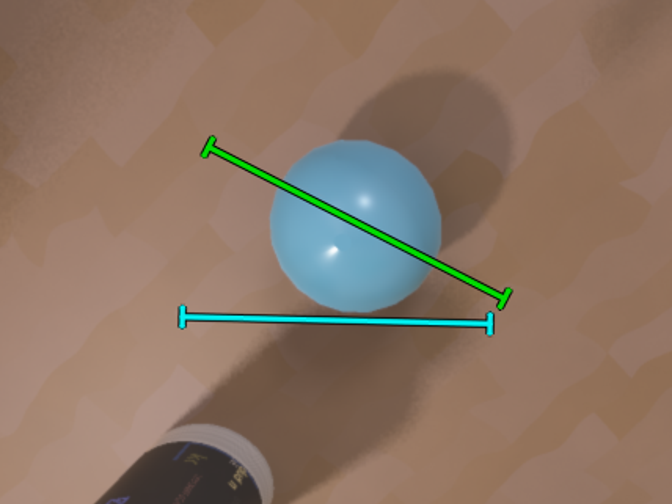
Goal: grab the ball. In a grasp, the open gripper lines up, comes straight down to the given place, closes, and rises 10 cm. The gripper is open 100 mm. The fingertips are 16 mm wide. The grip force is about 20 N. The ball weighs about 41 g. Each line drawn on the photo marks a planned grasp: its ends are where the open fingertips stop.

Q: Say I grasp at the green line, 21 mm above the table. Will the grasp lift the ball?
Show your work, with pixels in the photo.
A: Open fingertips: [208, 147] and [504, 298]
Way in: clear.
The fingers overlap it by 30 mm from their tips.
Width at the pads: 50 mm
Once gripped, the pads press on it head-on.
Weight: about 41 g
Center of mass: [357, 228], 1 mm horizontally from the middle of where it's gripped
The pads can hold that.
Answer: Yes
